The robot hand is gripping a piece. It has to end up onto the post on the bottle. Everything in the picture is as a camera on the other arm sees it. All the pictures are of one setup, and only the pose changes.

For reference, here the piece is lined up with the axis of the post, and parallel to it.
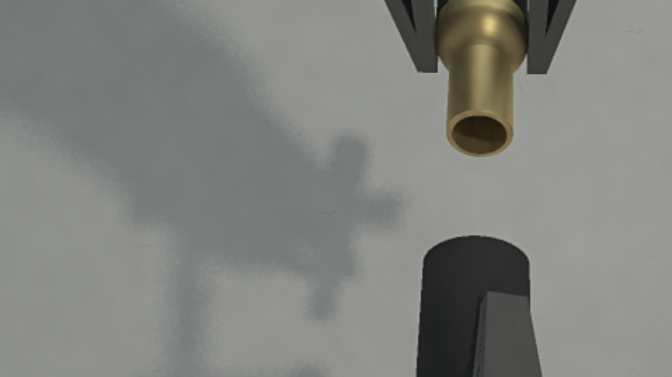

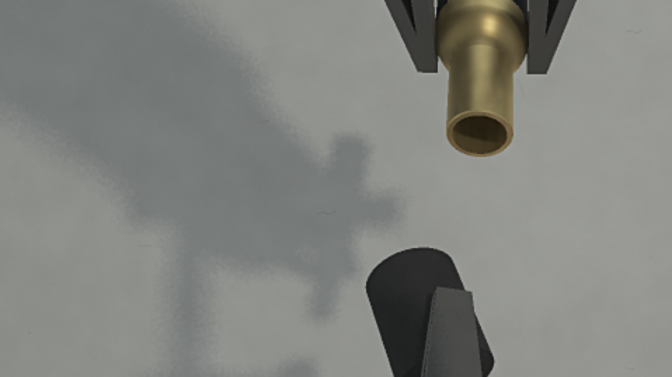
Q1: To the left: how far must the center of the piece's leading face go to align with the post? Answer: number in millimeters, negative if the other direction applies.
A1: -10.8

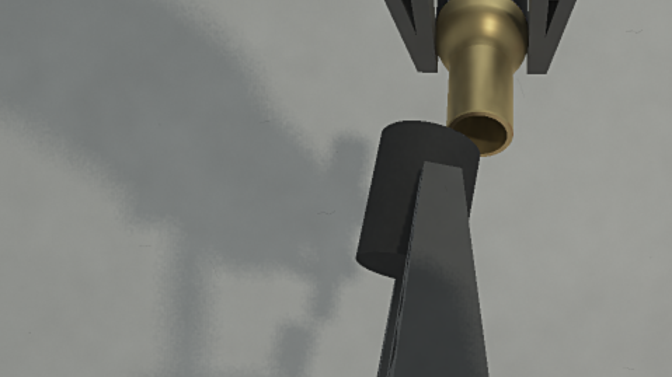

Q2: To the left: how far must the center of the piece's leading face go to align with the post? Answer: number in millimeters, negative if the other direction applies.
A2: -8.0

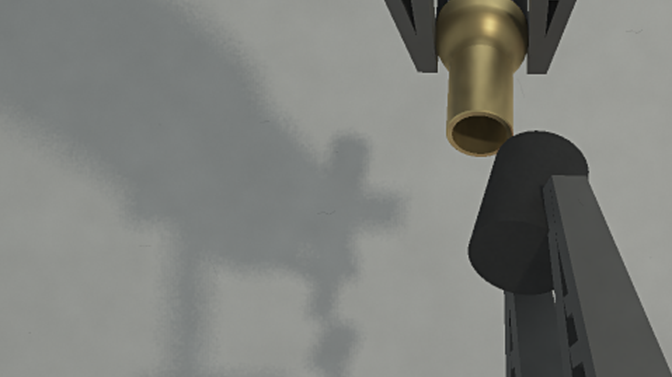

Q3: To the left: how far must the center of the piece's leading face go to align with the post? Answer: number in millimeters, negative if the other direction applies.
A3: 10.7

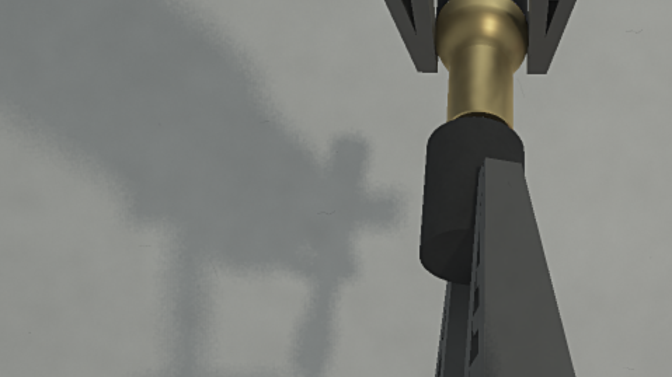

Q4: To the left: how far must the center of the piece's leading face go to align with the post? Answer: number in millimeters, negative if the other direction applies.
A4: -0.6

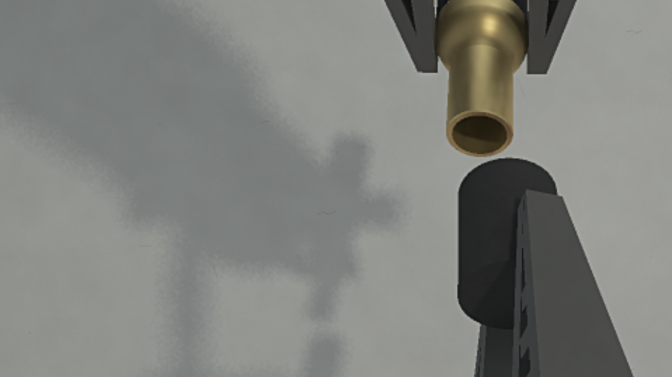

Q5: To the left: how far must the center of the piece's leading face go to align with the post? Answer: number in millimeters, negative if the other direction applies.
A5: 4.9

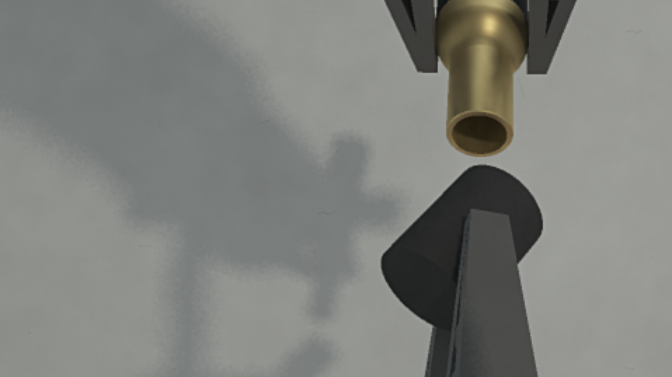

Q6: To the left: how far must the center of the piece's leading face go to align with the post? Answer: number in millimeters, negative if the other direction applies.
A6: 3.8

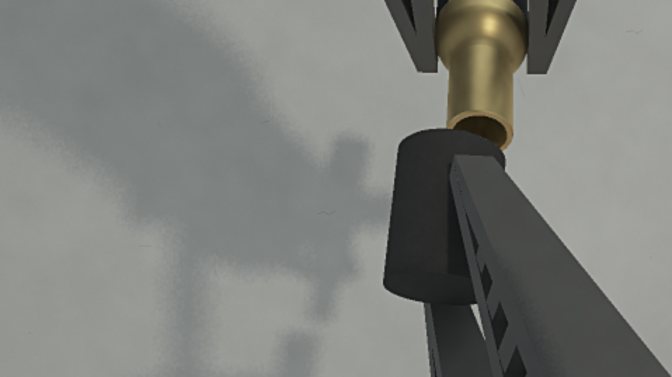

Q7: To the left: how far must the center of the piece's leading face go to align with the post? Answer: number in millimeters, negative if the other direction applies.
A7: -4.3
